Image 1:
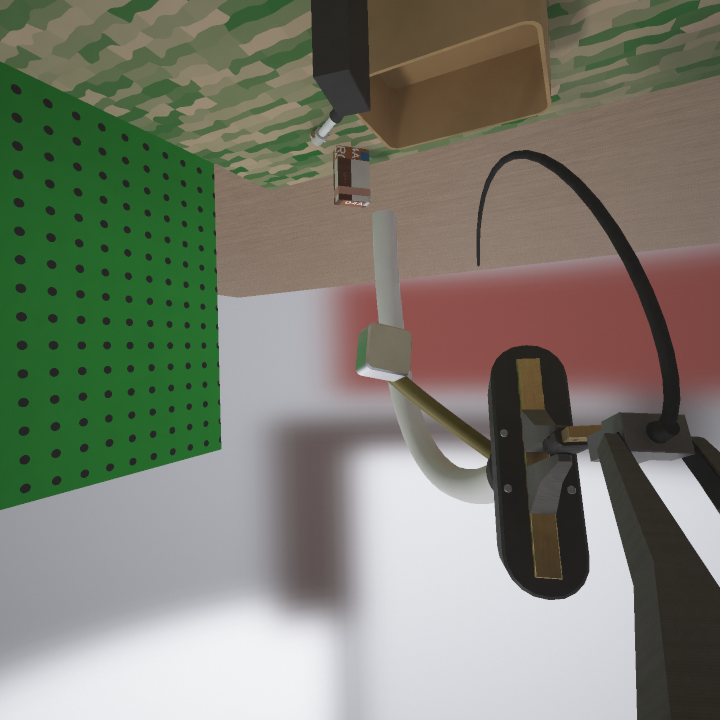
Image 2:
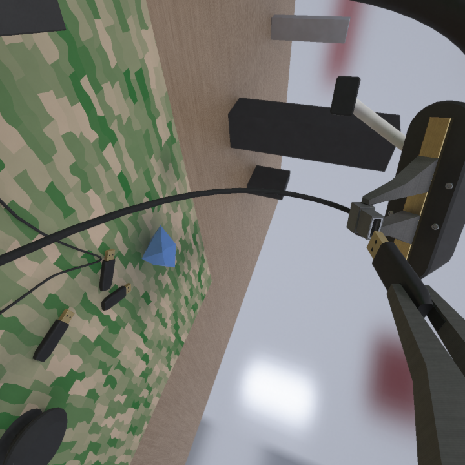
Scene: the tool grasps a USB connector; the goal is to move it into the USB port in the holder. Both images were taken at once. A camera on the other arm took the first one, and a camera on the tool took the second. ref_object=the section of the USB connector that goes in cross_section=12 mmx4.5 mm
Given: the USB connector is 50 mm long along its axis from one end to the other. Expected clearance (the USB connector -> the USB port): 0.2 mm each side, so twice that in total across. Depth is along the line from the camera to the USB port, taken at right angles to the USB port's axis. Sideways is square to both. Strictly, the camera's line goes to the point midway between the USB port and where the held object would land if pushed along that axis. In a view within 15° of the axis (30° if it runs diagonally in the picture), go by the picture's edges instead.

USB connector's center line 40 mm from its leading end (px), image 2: (409, 295)
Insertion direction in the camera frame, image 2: [-0.10, -0.38, 0.92]
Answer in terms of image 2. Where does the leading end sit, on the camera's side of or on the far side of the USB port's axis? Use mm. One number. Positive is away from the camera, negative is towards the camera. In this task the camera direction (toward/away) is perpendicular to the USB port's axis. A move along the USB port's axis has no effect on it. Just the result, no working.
-8.4
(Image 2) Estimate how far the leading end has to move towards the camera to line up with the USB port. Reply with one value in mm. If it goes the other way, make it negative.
-8.4
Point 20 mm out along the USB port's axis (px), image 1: (584, 461)
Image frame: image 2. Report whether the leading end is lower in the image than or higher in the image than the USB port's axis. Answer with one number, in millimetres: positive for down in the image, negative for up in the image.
5.7
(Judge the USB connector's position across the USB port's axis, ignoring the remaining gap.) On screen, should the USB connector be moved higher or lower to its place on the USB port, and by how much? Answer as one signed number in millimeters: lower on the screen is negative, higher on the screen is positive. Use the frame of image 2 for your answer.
+5.7 mm
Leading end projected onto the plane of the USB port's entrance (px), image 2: (359, 228)
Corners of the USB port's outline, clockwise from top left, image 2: (374, 218), (381, 219), (376, 237), (369, 237)
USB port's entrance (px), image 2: (375, 228)
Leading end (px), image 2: (373, 239)
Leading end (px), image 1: (585, 431)
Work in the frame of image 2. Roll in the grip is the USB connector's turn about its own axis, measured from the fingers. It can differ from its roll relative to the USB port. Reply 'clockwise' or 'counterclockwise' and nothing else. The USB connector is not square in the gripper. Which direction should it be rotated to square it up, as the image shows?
counterclockwise
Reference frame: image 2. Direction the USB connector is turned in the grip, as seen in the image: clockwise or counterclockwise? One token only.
clockwise
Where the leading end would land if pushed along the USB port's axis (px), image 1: (607, 420)
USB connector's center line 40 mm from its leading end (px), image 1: (563, 444)
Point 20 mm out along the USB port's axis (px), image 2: (395, 242)
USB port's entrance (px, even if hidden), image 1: (612, 450)
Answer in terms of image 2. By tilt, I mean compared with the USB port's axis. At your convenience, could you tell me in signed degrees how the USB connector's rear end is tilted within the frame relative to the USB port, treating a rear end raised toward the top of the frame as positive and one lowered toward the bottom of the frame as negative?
-14°
